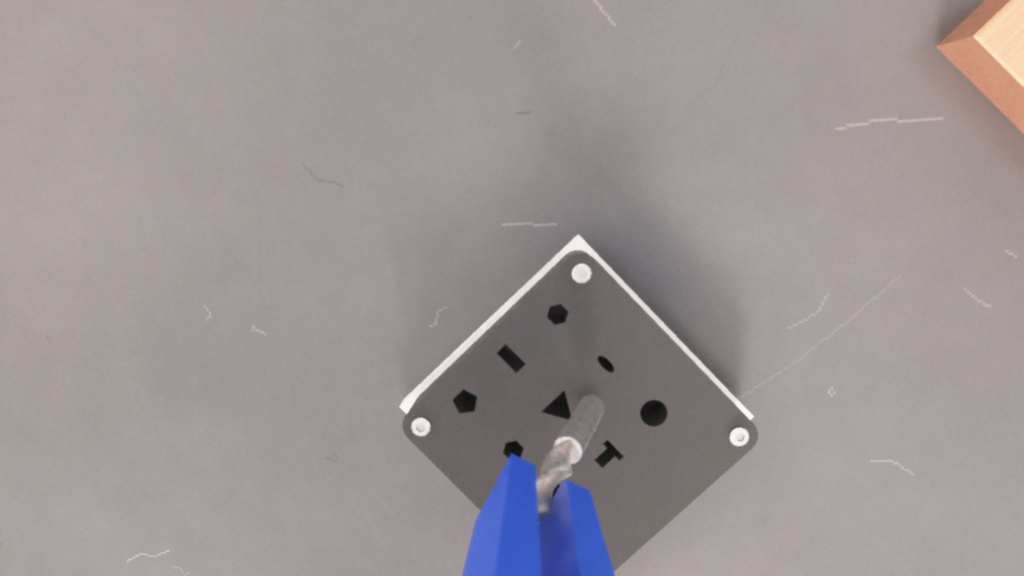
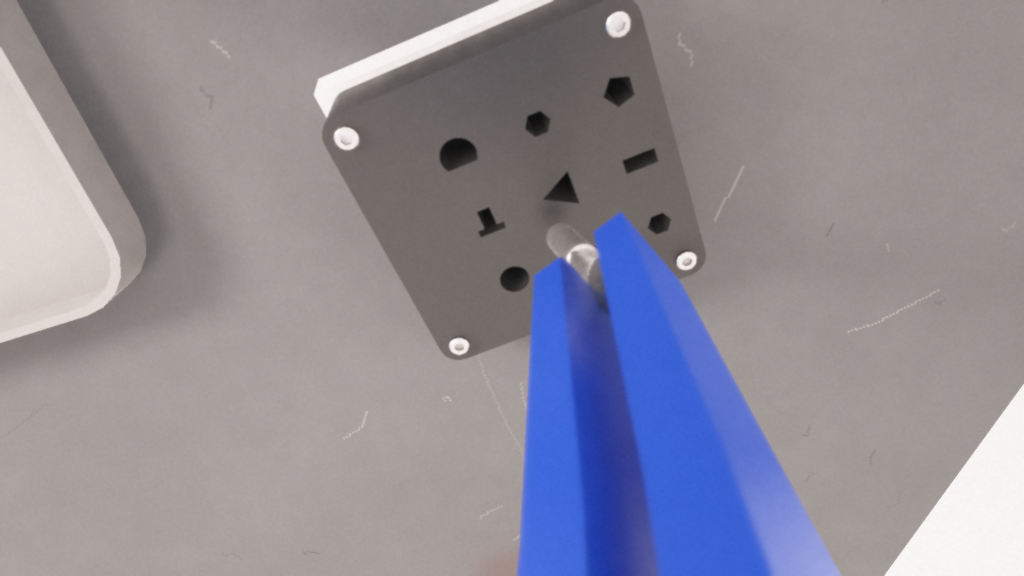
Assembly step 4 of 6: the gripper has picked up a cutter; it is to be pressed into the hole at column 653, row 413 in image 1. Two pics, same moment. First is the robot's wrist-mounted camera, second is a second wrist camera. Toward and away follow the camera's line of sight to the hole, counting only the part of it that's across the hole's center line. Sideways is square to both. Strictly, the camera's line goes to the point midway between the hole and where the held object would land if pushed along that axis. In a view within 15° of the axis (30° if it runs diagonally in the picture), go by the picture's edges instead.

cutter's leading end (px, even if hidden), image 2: (560, 237)
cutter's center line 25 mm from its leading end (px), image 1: (571, 444)
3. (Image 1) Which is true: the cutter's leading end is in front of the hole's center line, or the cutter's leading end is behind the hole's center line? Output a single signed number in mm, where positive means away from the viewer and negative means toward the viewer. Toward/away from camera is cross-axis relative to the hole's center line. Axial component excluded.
-10.7
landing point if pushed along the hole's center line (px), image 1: (590, 400)
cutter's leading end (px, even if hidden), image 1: (592, 406)
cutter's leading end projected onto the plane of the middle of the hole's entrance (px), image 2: (556, 225)
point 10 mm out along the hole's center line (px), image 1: (660, 423)
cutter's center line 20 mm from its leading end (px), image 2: (575, 253)
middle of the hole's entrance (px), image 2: (514, 279)
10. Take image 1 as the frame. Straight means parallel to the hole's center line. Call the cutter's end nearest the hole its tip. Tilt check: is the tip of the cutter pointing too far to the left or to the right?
right
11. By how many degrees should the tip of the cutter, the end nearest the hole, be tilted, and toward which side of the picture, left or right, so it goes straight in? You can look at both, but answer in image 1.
18° to the left
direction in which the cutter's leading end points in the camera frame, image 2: [-0.10, -0.24, 0.97]
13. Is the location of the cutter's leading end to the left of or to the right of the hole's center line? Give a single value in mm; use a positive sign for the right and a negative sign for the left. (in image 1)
-14.8
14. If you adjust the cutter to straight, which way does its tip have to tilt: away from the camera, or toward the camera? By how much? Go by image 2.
Toward the camera, 17 degrees
